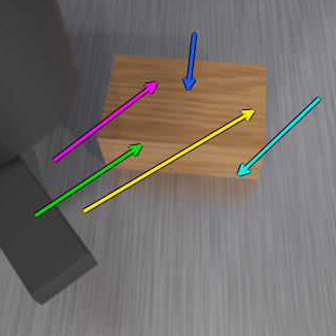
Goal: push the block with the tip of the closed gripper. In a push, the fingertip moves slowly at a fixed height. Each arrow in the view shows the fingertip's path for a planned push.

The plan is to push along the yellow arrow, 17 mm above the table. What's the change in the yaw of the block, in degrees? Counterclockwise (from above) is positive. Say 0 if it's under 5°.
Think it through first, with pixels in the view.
The push goes from (84, 211) to (252, 111).
In the view, it goes mostly right.
The center of mass is at (185, 116). Projected to the push's height, it's at (185, 110).
The push's line passes below the center of mass.
Pushing right, below the center of mass, turns it counterclockwise.
Answer: 30
